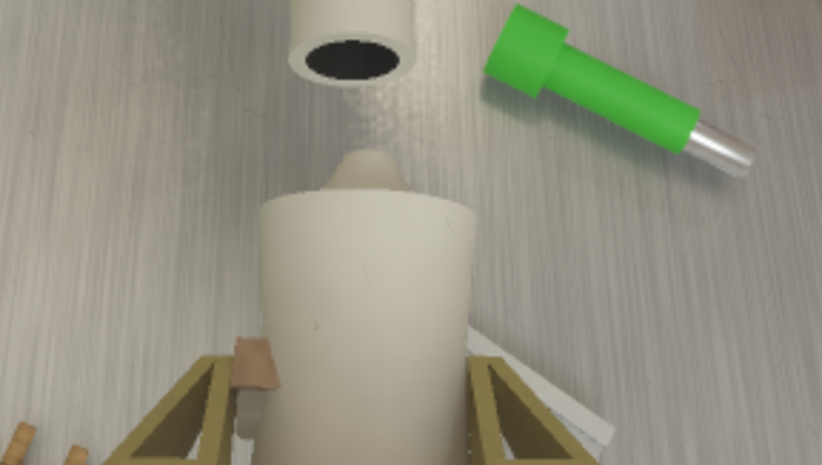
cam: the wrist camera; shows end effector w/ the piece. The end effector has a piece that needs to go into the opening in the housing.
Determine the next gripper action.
Tilt the piece's tail end 4° nearer to the camera, pivoting on its tip. Move the piece 1.6 mm to the left. Then guide it straight in.
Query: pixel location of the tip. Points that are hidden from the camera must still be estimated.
(369, 156)
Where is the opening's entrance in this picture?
(352, 61)
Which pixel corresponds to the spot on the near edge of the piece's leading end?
(369, 149)
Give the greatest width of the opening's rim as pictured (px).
93
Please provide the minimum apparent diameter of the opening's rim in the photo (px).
40
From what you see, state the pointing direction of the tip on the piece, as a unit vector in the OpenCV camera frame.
[0.04, -0.89, 0.45]
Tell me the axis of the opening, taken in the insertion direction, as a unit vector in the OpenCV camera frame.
[0.00, -0.86, 0.52]
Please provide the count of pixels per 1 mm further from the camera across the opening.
4.3
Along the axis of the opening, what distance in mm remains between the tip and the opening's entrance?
9.7 mm
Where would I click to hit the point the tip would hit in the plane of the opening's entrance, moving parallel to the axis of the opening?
(368, 62)
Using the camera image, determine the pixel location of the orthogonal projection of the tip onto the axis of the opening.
(352, 155)
